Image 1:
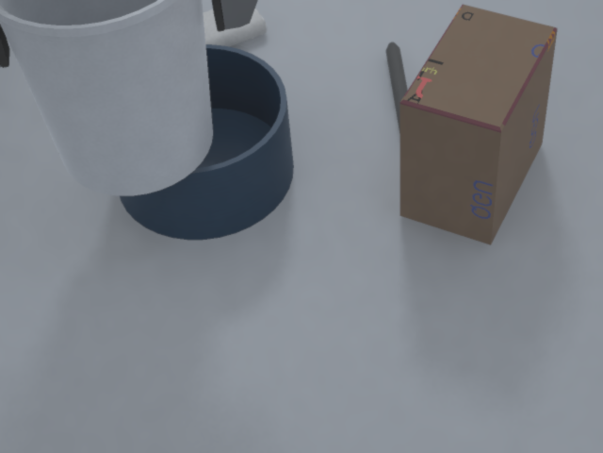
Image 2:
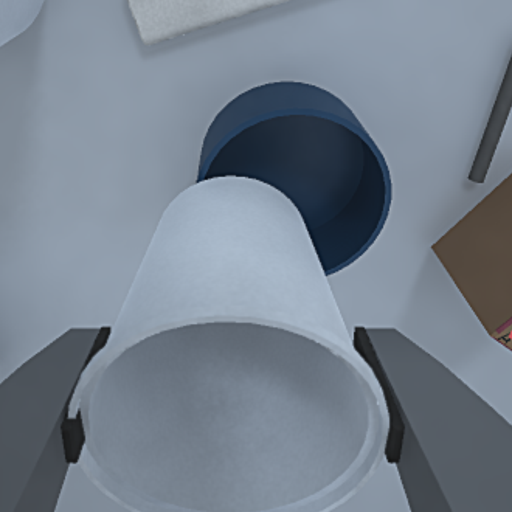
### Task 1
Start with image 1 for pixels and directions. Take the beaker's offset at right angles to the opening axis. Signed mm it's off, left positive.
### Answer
15 mm
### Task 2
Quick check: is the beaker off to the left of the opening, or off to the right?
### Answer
It's off to the left.
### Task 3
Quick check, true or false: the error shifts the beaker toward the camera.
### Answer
True
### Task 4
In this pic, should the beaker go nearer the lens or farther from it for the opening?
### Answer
Farther
